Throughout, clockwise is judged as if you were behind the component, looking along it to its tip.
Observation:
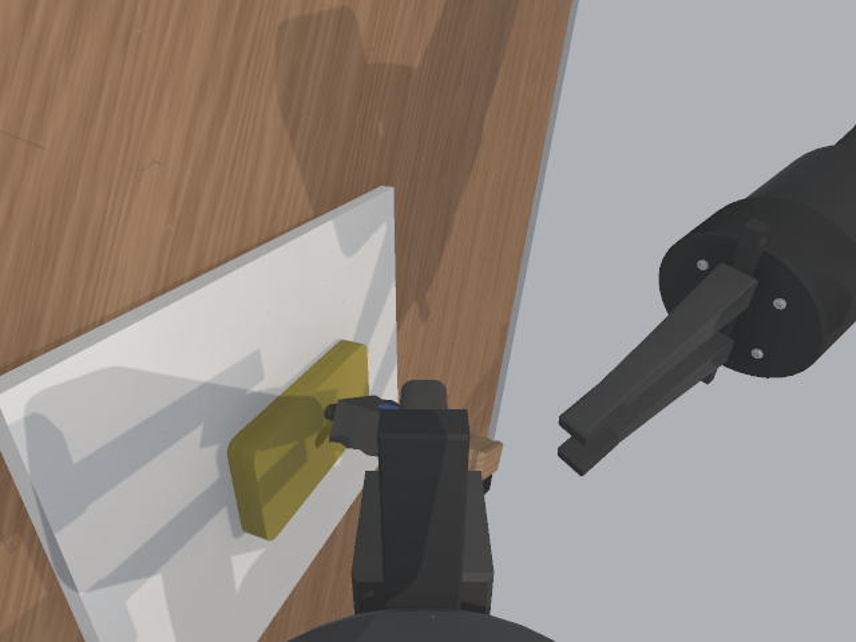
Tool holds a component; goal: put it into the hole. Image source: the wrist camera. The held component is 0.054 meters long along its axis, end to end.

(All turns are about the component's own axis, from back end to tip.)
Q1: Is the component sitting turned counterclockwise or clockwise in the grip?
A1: Clockwise
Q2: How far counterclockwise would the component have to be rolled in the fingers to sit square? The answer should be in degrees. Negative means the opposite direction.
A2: 29
